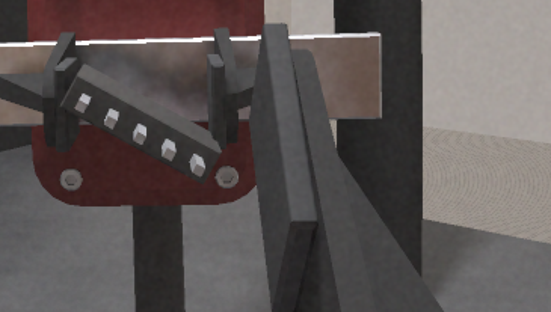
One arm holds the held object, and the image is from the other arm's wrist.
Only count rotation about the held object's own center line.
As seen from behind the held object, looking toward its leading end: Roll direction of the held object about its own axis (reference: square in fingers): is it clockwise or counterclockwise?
counterclockwise
